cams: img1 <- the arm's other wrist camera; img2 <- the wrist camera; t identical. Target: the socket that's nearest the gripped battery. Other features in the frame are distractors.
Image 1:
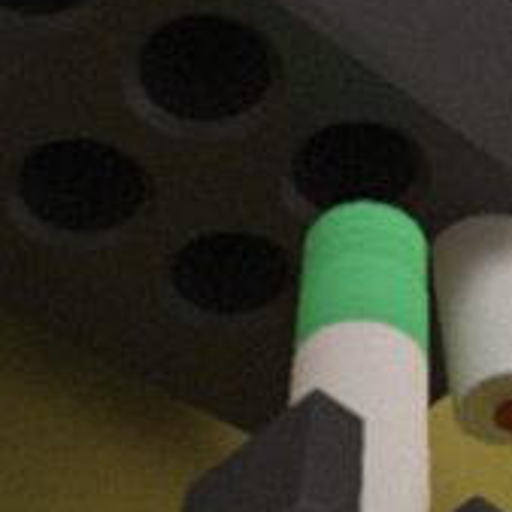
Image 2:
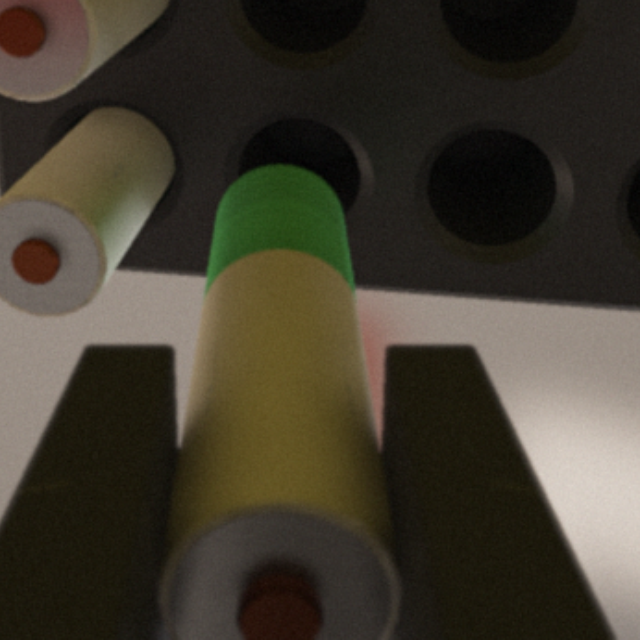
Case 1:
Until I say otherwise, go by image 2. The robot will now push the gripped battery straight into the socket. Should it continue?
No. Tilt the gripped battery's rear end 7 deg left, pivoting on its tip. Move the gripped battery 0.6 mm right. Then slide it straight in.
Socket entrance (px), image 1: (354, 178)
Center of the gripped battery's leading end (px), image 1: (365, 248)
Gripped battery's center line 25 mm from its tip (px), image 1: (358, 404)
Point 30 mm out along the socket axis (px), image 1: (372, 365)
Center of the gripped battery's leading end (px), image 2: (279, 222)
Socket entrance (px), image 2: (297, 181)
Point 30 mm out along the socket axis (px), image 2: (261, 308)
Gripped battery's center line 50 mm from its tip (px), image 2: (279, 604)
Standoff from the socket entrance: 11.8 mm
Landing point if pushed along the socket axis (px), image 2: (292, 181)
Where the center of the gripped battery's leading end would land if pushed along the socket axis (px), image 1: (359, 181)
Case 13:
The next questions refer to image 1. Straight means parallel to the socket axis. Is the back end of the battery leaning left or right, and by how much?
Left, 5°
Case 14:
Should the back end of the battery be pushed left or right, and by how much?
Right, 5°
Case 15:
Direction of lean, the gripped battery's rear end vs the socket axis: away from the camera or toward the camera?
Toward
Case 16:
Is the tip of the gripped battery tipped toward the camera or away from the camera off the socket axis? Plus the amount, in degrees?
Away, 5 deg
